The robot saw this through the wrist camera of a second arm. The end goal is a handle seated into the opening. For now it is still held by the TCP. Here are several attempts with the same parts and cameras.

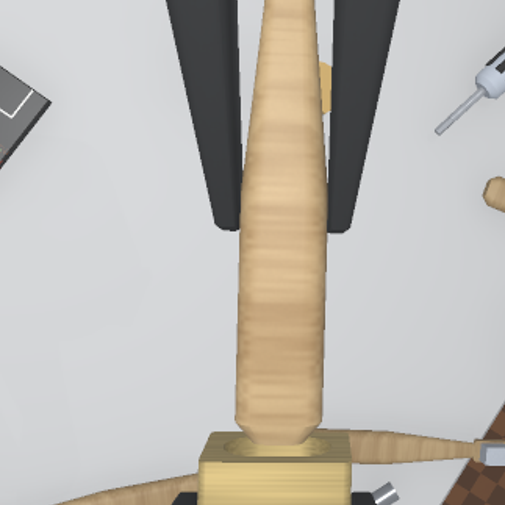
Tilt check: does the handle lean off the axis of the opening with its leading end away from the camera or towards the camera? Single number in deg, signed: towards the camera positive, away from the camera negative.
0

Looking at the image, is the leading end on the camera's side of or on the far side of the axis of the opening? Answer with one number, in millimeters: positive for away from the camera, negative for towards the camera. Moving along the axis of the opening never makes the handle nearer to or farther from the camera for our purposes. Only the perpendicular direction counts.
0.0

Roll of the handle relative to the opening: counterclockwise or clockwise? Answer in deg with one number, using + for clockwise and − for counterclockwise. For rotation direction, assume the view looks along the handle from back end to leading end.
0

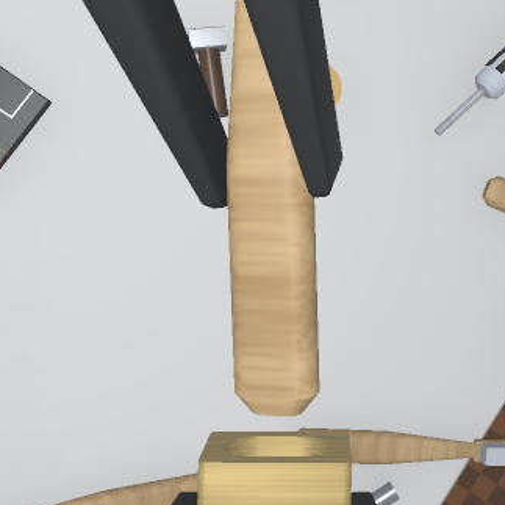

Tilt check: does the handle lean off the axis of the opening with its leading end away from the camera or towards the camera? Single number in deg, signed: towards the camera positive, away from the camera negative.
-5

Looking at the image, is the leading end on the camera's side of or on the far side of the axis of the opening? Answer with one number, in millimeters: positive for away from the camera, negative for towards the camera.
0.5

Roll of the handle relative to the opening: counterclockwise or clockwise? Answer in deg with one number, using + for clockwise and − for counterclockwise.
19

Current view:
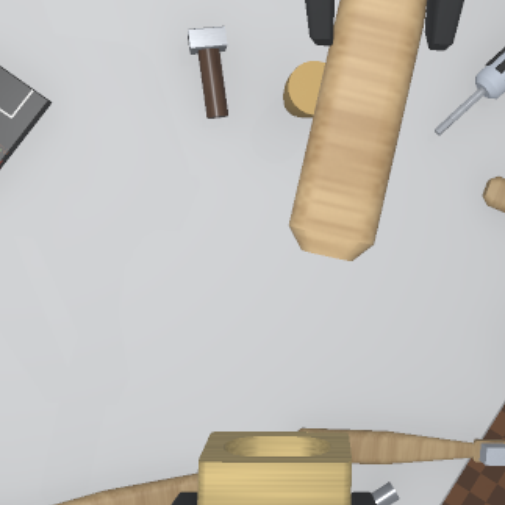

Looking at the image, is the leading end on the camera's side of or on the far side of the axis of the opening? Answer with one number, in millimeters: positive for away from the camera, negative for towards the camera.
-1.5

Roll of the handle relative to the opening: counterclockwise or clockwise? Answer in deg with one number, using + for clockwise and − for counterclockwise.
0
